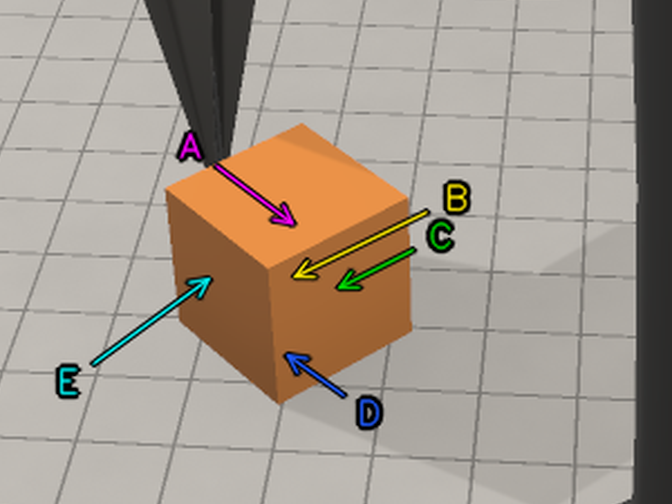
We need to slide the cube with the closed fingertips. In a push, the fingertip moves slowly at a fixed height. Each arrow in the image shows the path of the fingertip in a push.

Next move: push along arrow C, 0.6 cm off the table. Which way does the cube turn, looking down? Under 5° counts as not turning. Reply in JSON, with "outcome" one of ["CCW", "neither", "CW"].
{"outcome": "neither"}
